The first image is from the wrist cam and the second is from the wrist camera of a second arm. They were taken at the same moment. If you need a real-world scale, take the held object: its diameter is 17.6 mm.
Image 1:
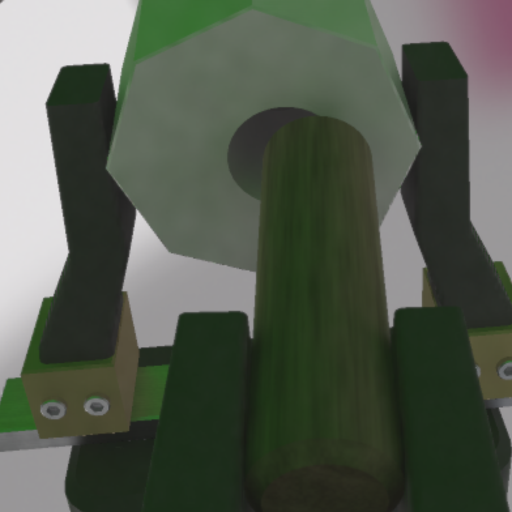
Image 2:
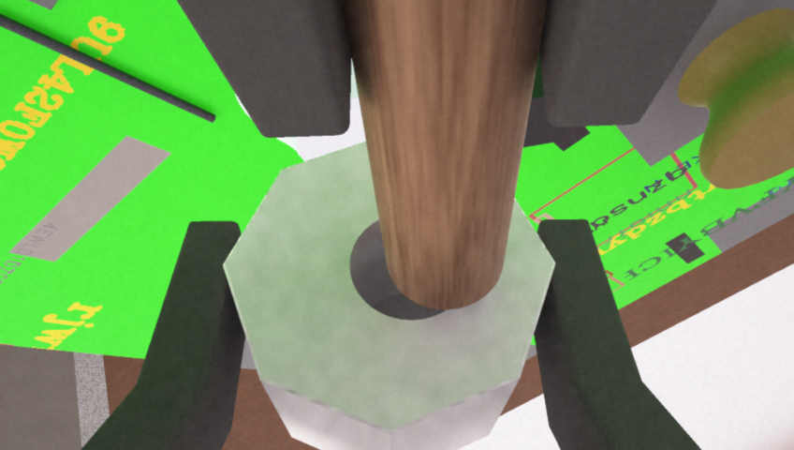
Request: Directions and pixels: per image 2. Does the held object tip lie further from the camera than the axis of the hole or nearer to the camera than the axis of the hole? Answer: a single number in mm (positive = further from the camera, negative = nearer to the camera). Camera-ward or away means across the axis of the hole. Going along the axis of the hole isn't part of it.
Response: 0.7

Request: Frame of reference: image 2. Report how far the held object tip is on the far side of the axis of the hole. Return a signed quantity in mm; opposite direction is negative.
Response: 0.7

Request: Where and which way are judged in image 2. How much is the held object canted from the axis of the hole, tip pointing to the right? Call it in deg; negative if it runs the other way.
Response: 4

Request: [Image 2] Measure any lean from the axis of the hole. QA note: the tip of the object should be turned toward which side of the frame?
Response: Left

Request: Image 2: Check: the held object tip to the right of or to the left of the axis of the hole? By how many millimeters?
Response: 5.2 mm right

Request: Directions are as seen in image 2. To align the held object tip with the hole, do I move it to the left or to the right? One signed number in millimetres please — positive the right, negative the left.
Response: -5.2

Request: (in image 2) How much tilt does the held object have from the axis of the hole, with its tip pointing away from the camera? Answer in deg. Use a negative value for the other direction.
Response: 1
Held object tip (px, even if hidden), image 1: [317, 157]
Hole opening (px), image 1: [285, 157]
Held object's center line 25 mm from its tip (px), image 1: [319, 255]
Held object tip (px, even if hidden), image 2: [444, 261]
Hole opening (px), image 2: [410, 263]
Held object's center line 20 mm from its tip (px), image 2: [444, 187]
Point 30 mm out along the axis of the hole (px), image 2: [416, 140]
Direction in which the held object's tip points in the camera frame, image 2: [0.06, 0.51, 0.86]
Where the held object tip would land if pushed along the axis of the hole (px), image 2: [444, 263]
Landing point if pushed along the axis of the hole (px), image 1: [317, 155]

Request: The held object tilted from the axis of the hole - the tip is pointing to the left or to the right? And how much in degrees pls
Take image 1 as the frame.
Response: 4° right

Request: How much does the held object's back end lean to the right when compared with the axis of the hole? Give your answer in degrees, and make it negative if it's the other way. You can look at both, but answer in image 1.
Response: -4
